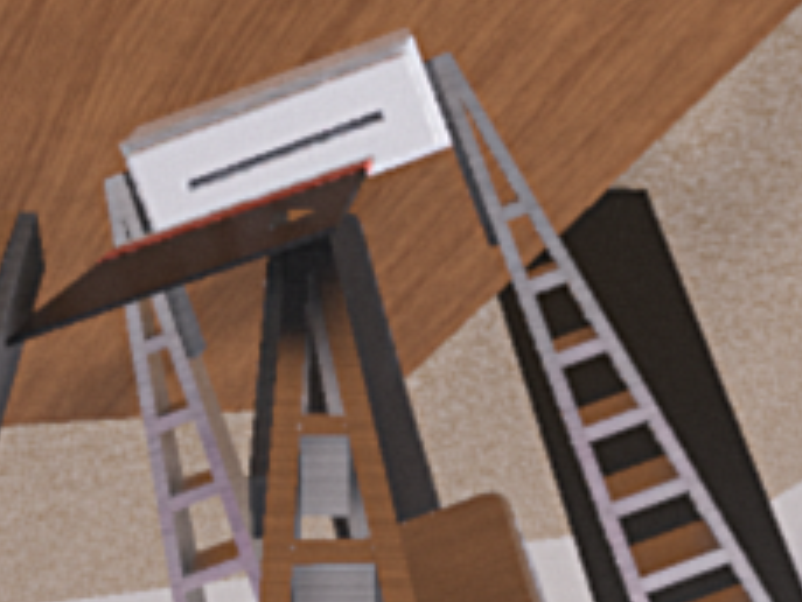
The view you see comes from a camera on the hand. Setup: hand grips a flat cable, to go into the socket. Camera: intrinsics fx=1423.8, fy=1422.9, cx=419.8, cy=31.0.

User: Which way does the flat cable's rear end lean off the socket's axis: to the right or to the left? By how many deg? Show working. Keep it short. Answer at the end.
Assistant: Leading end at [247, 202]
30 mm back along its center line: [191, 259]
If it were straight, that would be at [219, 271]
The difference has a component of 27.3 px to the left
At about 11.67 px/mm, that's 27.3 / 11.67 = 2.3 mm
Its rear end leans asin(2.3 / 30) = 4° that way, so its leading end points to the right
Answer: left, 4°
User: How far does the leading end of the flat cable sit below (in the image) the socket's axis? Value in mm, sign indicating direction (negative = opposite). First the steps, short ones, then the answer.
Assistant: Leading end at [247, 202], socket at [283, 150]
Gap along the axis ≈ 49.1 mm
Pushed straight in, it lands at [276, 133]
Its miss has a component of 17.3 px toward the top of the picture
Scale that way ≈ 6.99 px/mm
Offset = 17.3 / 6.99 = 2.5 mm
Answer: -2.5
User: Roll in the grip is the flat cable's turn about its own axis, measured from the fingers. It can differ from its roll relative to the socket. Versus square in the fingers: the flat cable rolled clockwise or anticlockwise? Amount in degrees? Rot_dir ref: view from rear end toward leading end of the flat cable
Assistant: anticlockwise, 20°
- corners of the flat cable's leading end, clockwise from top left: [123, 241], [370, 154], [372, 162], [126, 249]
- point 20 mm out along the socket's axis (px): [275, 176]
